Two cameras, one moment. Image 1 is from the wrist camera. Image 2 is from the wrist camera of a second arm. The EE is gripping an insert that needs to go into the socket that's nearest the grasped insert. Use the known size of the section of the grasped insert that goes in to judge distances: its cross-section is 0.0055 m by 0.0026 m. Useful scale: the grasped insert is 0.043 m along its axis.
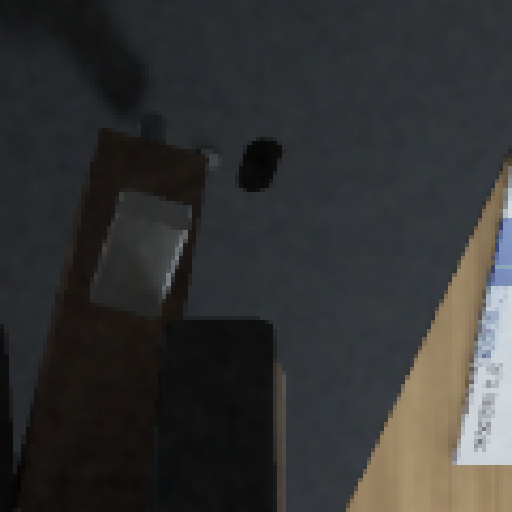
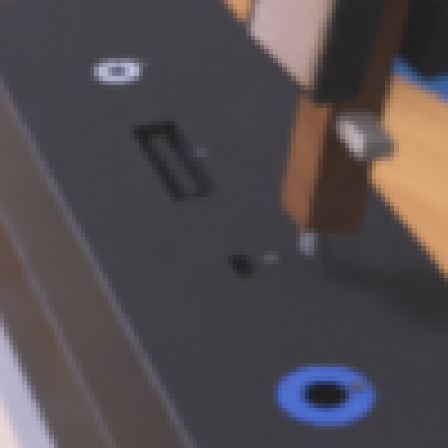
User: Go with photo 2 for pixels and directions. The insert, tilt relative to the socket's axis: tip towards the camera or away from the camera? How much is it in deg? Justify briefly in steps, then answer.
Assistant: If it were straight, the insert would be seen about 58° from end-on
It's seen about 61° from end-on
Its rear end leans 61 - 58 = 3° away from the camera, so its tip points towards the camera
=> towards, 3°
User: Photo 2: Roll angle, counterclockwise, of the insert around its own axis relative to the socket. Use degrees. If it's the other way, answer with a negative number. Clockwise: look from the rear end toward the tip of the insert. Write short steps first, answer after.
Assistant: Across its tip, its midline runs from [304, 251] to [321, 251]
Matched to the socket, that would run from [304, 251] to [321, 251]
So it's rolled about 0°
=> 0
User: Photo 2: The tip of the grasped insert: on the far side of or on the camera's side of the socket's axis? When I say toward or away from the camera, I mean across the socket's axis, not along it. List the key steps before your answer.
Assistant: Photo 2: tip at [313, 251], socket at [242, 265]
Photo 1: tip at [149, 139], socket at [259, 164]
Let g be the gap along the axis, d the offset away from photo 2's camera, and s the offset to the right in photo 2
s ≈ 9.8 mm
In photo 2 it looks 2.0 mm out along the axis: 0.84 g + 0.54 d - 0.01 s = 2.0
In photo 1 it looks -8.3 mm across the axis (right is positive): -0.65 d - 0.76 s = -8.3
Solving: g = 1.7 mm, d = 1.3 mm
=> far side
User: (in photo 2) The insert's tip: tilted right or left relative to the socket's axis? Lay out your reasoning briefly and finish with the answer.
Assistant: Tip at [313, 251]
20 mm back along its center line: [338, 124]
If it were straight, that would be at [316, 126]
The difference has a component of 21.9 px right
At about 7.44 px/mm, that's 21.9 / 7.44 = 2.9 mm
Its rear end leans asin(2.9 / 20) = 8° that way, so its tip points left
=> left
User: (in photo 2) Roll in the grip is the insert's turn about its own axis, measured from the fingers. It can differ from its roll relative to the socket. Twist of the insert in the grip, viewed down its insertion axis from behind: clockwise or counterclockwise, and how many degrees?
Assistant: Clockwise 16°
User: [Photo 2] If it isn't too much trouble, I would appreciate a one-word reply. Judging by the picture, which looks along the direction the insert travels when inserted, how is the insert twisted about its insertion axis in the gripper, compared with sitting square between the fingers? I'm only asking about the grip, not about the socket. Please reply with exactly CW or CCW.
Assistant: CW
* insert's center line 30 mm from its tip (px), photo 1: [96, 418]
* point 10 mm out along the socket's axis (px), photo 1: [268, 252]
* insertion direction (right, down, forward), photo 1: [-0.07, -0.62, 0.78]
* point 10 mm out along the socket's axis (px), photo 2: [243, 204]
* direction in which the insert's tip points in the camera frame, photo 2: [-0.20, 0.78, 0.60]
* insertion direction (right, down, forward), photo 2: [-0.05, 0.75, 0.65]
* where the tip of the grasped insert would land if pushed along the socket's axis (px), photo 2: [312, 261]
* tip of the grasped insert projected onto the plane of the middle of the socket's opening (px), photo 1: [149, 124]
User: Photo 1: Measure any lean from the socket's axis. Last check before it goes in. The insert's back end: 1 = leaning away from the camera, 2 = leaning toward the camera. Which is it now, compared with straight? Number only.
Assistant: 2
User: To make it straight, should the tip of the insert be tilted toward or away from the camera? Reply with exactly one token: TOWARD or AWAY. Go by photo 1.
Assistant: TOWARD
